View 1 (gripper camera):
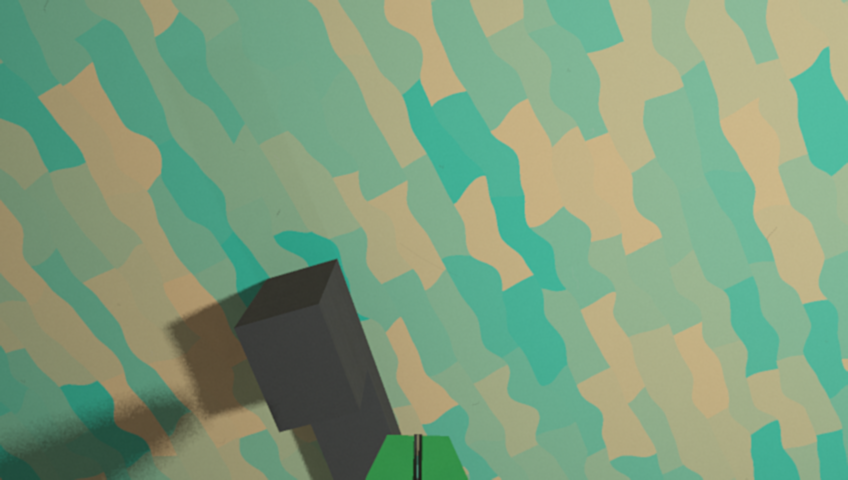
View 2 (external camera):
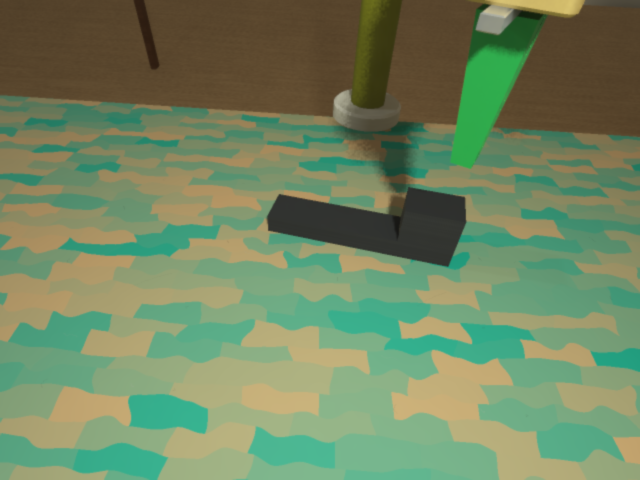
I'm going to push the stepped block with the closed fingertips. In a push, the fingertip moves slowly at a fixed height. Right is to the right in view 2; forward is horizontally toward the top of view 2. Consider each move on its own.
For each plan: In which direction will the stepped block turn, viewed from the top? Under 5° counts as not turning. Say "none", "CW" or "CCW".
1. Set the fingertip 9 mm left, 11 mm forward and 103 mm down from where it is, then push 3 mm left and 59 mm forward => CCW
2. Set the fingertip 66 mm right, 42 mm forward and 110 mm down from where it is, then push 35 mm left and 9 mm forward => none
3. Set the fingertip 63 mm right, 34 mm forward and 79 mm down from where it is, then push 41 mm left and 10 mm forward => none
